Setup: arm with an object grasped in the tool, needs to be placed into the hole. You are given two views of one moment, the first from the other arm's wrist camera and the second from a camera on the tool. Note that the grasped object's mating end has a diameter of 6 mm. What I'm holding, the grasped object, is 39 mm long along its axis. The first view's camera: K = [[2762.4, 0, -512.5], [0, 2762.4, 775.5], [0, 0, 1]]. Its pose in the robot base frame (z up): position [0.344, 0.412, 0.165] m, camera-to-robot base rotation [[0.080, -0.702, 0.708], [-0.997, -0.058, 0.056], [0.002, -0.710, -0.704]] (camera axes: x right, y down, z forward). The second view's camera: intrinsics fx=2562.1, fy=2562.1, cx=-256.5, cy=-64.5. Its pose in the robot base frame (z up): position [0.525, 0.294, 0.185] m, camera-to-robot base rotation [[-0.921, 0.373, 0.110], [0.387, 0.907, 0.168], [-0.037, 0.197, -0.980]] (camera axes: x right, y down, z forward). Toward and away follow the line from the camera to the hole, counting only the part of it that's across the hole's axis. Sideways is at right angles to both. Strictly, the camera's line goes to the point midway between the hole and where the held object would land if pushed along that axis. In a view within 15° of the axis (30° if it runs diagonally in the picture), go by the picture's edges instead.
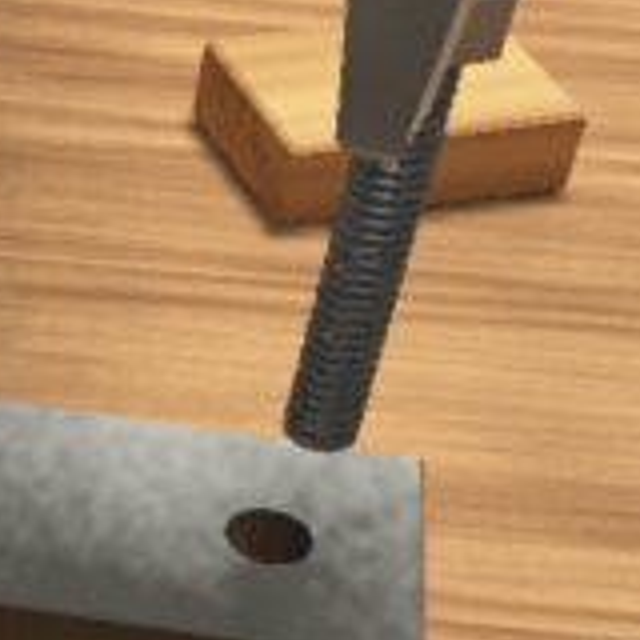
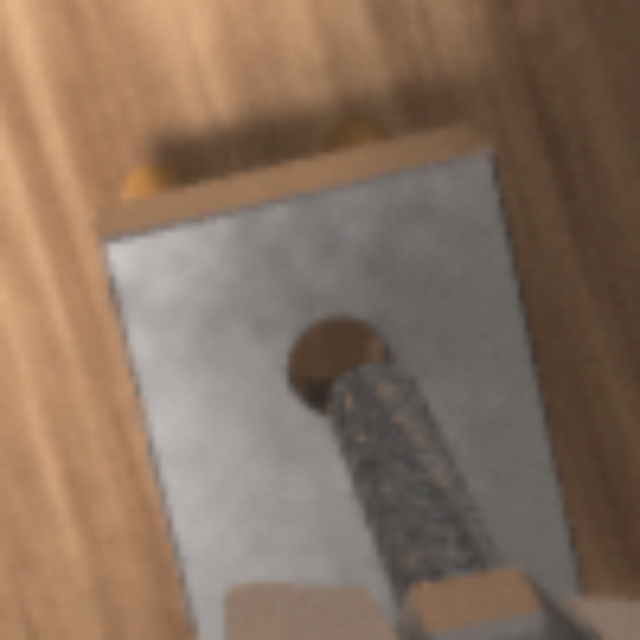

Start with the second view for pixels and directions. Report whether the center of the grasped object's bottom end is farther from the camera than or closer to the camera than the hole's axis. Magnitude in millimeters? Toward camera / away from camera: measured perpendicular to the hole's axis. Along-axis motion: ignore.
1.4 mm closer
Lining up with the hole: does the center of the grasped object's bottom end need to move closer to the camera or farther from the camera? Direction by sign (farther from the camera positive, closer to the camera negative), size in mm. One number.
1.4
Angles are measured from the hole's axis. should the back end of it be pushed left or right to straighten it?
right
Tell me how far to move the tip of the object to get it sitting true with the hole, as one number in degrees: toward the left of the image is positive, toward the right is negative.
2°
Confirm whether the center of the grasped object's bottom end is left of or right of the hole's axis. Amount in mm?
0.8 mm right
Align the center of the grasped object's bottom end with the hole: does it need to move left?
Yes
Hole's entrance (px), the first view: (269, 536)
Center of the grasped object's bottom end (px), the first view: (318, 432)
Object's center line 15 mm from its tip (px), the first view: (365, 264)
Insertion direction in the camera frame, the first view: [0.00, 0.71, 0.70]
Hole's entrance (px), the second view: (339, 367)
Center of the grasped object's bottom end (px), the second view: (374, 406)
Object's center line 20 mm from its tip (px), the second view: (433, 545)
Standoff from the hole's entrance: 11.0 mm
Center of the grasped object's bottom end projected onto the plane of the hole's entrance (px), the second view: (340, 343)
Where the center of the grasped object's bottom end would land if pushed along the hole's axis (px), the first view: (289, 542)
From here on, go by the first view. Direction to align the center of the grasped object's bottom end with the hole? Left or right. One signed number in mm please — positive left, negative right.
1.6
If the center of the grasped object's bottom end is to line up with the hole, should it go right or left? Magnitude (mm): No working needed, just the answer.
1.6 mm left
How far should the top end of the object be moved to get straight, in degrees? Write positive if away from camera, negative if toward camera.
-3°
